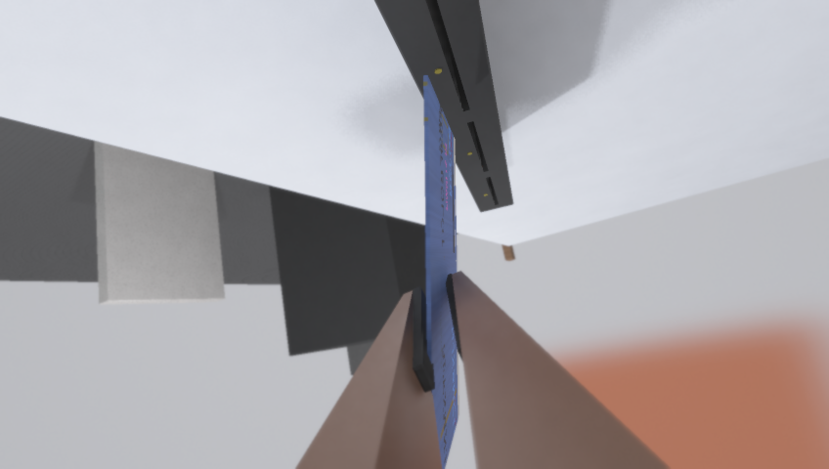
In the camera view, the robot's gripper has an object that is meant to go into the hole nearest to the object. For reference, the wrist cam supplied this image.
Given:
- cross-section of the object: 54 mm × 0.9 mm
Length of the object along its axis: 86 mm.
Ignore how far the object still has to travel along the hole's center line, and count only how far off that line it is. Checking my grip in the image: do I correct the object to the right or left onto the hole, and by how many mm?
Right, 5.2 mm
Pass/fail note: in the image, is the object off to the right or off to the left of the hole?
Off to the left
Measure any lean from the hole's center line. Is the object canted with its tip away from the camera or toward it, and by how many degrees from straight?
Tip toward the camera, 9.2°
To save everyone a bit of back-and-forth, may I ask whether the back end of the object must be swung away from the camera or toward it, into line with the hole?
Toward
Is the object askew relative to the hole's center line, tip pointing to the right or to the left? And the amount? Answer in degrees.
11.5 deg right
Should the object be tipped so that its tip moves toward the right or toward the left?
Its tip should move toward the left.
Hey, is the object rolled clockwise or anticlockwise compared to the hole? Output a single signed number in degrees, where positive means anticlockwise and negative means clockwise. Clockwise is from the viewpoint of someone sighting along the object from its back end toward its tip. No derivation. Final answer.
-2.6
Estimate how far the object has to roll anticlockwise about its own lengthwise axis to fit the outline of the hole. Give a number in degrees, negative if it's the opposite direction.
+2.6
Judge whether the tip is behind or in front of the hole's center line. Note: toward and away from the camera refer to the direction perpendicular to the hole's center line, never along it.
In front
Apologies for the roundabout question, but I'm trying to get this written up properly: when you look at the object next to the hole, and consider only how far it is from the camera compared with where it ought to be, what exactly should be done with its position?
Move it farther from the camera
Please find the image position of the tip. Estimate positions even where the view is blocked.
[442, 113]
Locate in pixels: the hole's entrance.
[452, 65]
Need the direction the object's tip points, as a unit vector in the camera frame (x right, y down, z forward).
[-0.01, -1.00, 0.04]
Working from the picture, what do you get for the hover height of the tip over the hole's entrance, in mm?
13.7
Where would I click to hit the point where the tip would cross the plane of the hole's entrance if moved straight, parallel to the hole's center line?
[432, 67]
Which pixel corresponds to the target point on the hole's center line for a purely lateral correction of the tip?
[462, 111]
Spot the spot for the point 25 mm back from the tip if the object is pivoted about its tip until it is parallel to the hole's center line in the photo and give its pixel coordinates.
[462, 205]
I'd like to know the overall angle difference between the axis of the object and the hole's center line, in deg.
14.7
